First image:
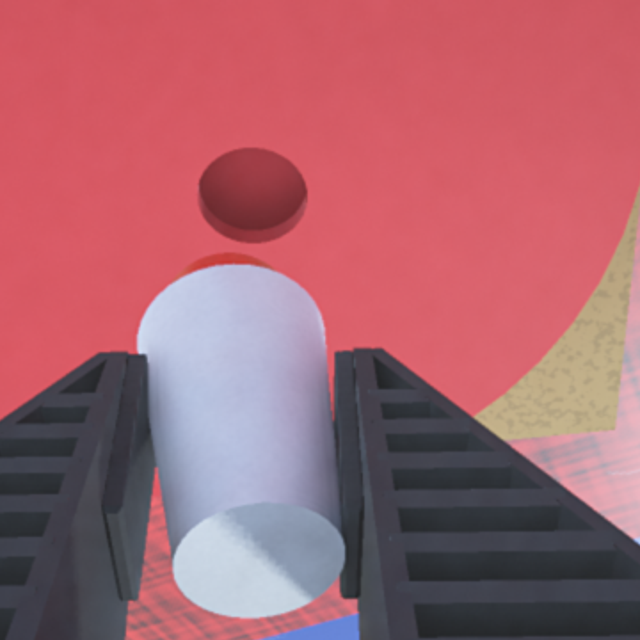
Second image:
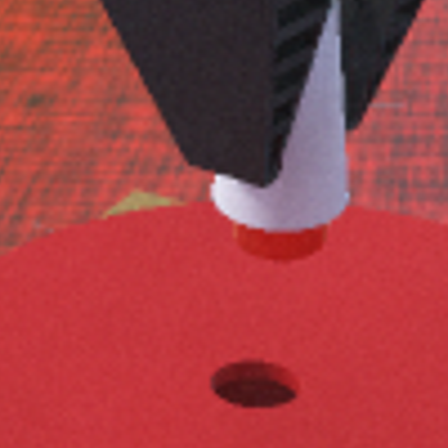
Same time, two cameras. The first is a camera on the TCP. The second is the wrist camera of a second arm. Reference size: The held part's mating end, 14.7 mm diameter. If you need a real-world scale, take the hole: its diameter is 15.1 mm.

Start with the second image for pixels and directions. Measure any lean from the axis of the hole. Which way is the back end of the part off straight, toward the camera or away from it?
Toward the camera, by 7°.
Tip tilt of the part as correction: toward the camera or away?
As correction, the tip should be tilted 7° toward the camera.
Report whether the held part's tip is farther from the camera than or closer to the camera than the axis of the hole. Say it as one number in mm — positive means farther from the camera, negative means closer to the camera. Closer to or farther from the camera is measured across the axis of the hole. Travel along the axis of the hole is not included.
1.1
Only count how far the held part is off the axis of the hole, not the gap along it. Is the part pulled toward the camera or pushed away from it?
pushed
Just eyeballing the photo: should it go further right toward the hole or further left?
It should go further left.
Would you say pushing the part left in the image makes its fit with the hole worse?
No
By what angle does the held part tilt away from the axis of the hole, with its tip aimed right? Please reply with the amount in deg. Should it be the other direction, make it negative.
2
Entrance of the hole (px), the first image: (252, 197)
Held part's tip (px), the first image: (226, 303)
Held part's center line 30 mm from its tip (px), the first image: (250, 487)
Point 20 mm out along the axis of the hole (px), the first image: (248, 284)
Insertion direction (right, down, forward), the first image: [0.00, -0.67, 0.74]
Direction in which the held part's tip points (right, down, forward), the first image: [-0.11, -0.64, 0.76]
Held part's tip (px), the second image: (280, 236)
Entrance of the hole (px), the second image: (256, 384)
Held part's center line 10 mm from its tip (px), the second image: (281, 180)
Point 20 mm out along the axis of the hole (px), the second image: (261, 274)
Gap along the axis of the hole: 26.3 mm
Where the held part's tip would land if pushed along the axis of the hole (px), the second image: (272, 381)
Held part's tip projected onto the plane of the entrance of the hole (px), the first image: (234, 185)
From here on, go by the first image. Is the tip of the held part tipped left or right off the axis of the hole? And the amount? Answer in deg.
Left, 6°
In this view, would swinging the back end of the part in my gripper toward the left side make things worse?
No
